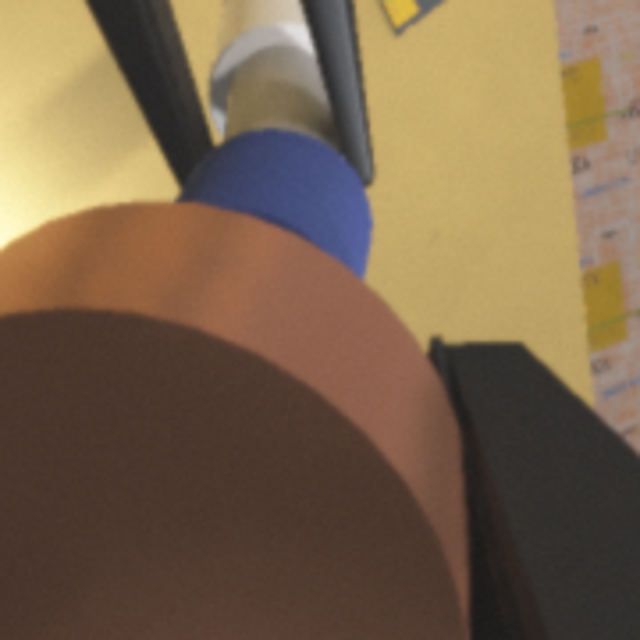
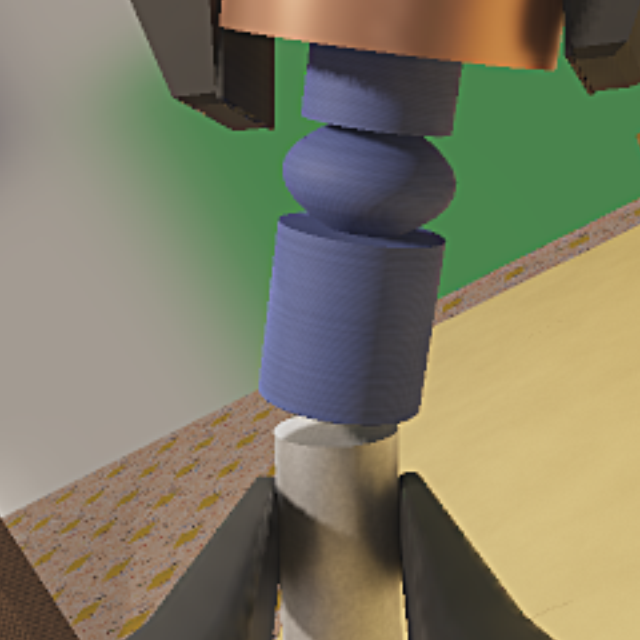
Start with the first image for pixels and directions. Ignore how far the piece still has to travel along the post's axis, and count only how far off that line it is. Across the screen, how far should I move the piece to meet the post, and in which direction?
1.1 mm to the right
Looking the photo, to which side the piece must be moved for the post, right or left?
Right
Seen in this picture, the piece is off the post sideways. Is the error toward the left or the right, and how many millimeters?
Toward the left, 1.1 mm
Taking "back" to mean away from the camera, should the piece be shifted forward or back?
back
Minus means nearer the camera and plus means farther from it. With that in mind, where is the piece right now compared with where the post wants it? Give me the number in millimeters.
-1.7 mm
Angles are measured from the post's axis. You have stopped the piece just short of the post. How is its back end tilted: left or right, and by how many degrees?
Left, 9°
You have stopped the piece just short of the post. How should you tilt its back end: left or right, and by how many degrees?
Right, 9°
